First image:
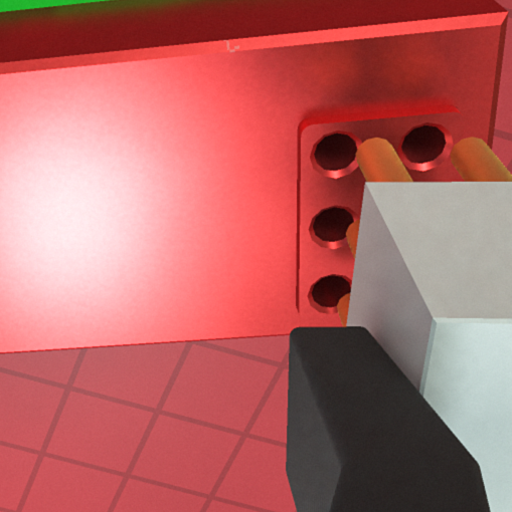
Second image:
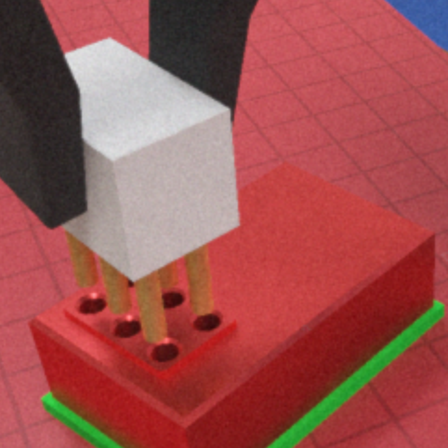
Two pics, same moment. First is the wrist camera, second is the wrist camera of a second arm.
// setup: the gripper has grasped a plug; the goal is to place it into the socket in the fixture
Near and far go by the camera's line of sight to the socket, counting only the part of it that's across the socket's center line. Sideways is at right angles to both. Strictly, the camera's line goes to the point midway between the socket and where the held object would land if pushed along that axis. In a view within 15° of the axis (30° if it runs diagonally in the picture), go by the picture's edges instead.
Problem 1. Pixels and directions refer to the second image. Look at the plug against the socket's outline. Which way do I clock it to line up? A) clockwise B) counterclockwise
B

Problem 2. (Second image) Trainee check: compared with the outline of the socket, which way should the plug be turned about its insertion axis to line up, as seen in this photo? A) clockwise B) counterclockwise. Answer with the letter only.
B

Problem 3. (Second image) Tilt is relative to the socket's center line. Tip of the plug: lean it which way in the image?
Right

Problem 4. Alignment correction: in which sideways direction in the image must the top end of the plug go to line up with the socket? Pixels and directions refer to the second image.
Left

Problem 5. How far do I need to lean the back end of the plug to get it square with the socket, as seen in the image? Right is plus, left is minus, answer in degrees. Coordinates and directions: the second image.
-2°

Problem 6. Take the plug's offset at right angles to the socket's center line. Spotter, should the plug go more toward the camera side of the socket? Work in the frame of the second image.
No

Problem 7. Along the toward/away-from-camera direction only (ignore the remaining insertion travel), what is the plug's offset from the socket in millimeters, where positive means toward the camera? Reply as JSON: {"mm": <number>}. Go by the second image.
{"mm": 3.8}

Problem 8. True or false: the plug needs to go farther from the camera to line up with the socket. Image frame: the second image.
True
